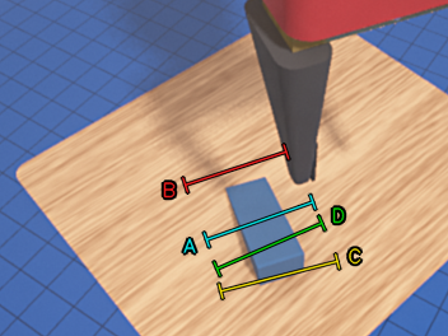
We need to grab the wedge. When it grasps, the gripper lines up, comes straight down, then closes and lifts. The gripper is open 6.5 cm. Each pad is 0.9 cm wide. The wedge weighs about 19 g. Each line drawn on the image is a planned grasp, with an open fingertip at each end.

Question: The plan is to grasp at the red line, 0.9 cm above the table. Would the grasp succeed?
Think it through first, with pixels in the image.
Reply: Open fingertips: (185, 185) and (286, 151)
Way in: clear.
Between the pads: nothing. They close 2.5 cm to the side of it.
Answer: No.
